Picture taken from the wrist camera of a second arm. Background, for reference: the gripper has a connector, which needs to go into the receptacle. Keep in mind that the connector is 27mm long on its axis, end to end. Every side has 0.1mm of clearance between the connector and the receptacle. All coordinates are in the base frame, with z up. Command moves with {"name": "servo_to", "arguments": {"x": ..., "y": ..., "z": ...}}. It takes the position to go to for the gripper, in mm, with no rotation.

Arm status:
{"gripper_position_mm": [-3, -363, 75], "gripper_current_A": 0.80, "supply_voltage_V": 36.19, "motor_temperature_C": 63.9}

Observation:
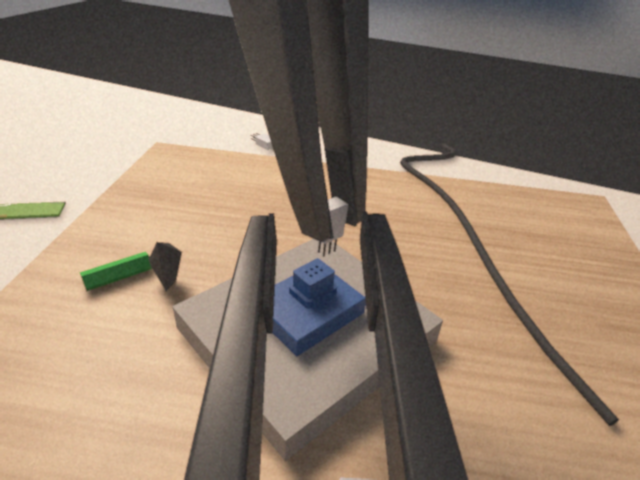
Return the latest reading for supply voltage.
36.19 V
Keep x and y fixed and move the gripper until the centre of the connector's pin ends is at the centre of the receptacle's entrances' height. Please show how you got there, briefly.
Now at [-3, -363, 75]
Move by [0, 0, -17]
x: -3 + 0 = -3
y: -363 + 0 = -363
z: 75 - 17 = 58
Answer: {"name": "servo_to", "arguments": {"x": -3, "y": -363, "z": 58}}
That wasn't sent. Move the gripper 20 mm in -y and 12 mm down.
{"name": "servo_to", "arguments": {"x": -3, "y": -383, "z": 63}}
